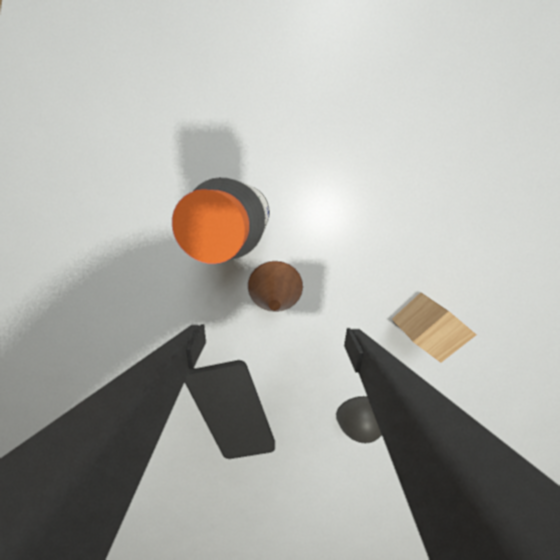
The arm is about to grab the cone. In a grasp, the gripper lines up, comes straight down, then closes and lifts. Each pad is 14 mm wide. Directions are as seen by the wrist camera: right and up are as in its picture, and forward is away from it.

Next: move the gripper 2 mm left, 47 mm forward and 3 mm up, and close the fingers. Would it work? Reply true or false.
false

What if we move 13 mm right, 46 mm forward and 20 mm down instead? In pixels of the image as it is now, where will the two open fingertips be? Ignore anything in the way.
(241, 343) and (344, 346)

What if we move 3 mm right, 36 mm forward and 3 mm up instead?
(225, 318) and (334, 320)

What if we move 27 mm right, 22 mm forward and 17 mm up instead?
(255, 301) and (374, 304)

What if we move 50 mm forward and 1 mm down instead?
(225, 320) and (326, 322)

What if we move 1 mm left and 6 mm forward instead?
(208, 330) and (340, 334)

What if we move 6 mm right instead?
(216, 333) and (355, 336)

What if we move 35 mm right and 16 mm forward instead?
(265, 327) and (389, 330)

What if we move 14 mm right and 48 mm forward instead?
(242, 319) and (344, 321)
